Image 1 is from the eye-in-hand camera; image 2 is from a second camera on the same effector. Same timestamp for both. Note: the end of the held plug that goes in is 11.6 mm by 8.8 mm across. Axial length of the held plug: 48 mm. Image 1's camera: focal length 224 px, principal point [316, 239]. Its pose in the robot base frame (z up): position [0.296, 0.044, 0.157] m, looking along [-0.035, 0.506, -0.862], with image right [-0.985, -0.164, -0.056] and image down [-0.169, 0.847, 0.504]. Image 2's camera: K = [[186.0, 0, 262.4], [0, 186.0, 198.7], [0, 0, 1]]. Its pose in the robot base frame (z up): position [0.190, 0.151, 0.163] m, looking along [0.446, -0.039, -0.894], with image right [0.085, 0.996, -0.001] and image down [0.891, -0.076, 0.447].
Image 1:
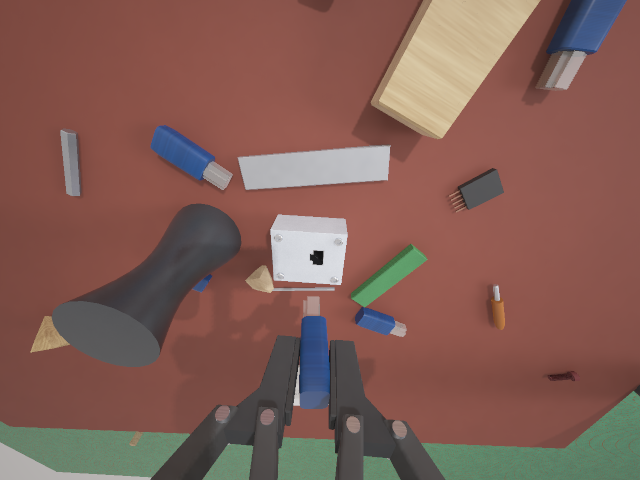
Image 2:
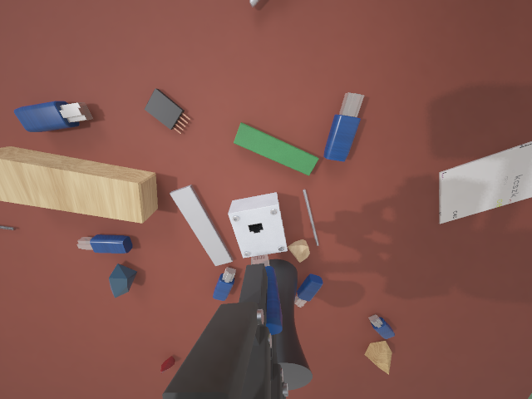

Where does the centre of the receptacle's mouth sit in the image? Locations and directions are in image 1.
[318, 257]
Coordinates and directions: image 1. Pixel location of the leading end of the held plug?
[313, 303]
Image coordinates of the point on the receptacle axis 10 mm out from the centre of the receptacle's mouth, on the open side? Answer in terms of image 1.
[317, 266]
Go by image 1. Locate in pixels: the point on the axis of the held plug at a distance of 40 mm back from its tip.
[314, 377]
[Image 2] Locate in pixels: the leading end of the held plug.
[260, 259]
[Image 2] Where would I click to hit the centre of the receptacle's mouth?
[255, 227]
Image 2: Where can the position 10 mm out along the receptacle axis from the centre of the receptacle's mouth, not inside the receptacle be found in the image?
[255, 234]
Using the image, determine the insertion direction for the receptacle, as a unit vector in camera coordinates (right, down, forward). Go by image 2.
[0.00, -0.45, 0.89]
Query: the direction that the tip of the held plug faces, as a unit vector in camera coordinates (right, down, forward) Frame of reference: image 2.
[-0.05, -0.36, 0.93]
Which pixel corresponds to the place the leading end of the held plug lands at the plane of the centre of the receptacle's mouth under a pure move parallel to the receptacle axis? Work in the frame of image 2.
[260, 227]
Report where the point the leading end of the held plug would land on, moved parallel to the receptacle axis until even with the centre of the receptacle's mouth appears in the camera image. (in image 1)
[316, 263]
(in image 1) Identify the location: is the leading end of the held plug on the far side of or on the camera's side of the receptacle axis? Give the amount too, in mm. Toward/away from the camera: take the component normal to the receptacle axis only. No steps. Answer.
Far side, 5 mm
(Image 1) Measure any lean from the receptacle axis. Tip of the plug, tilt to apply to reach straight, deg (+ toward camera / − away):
-4°
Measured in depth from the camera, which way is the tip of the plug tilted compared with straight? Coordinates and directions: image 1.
Toward the camera
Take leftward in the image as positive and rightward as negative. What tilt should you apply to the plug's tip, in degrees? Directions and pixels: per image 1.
-5°
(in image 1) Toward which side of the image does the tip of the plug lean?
Left
